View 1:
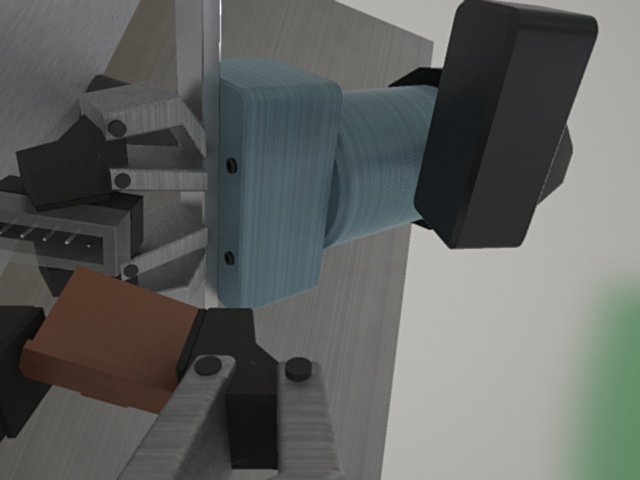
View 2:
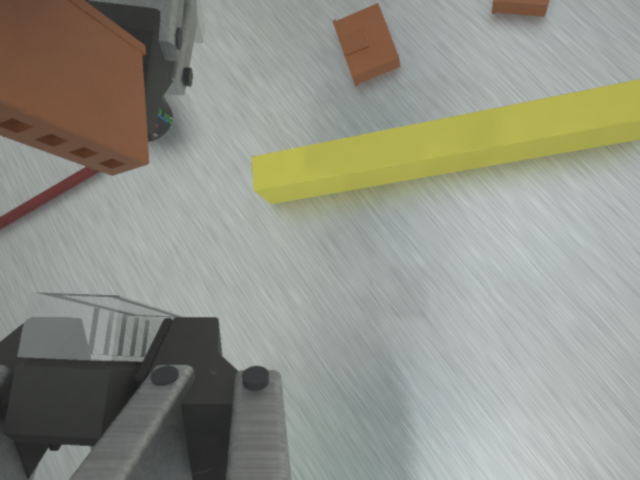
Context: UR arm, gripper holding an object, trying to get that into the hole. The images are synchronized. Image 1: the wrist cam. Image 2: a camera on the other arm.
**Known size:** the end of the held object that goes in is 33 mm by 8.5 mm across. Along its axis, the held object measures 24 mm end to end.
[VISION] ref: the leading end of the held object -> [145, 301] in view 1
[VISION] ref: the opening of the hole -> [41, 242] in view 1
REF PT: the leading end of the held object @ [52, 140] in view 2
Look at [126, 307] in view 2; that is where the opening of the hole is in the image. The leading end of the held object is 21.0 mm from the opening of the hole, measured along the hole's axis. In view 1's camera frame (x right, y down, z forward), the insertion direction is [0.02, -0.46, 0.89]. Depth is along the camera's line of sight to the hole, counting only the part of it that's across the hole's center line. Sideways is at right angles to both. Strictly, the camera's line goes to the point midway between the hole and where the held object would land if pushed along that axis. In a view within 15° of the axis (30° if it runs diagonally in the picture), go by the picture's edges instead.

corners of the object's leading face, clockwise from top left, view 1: [78, 264], [217, 313], [205, 334], [71, 288]
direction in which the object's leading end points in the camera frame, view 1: [0.01, -0.61, 0.79]
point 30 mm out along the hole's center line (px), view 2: [144, 172]
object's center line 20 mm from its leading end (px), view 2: [49, 24]
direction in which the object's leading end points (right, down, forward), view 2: [0.14, 0.97, -0.22]
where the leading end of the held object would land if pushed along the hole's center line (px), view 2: [25, 278]
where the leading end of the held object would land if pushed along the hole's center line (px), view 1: [170, 258]

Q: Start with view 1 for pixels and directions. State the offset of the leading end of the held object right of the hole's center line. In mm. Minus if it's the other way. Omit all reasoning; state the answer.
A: 28.5

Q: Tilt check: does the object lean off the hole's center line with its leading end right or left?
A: left

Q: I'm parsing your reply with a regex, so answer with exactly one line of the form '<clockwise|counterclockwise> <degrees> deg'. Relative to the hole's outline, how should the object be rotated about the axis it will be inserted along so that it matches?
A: counterclockwise 19 deg

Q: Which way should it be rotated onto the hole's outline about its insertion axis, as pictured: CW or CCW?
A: CCW

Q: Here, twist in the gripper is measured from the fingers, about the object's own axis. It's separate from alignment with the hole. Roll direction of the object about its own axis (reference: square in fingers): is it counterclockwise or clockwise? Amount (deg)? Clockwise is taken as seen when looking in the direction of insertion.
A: clockwise, 27 degrees

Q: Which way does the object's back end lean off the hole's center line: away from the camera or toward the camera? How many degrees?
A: away, 7 degrees

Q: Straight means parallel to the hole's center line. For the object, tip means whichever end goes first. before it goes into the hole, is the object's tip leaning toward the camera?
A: yes
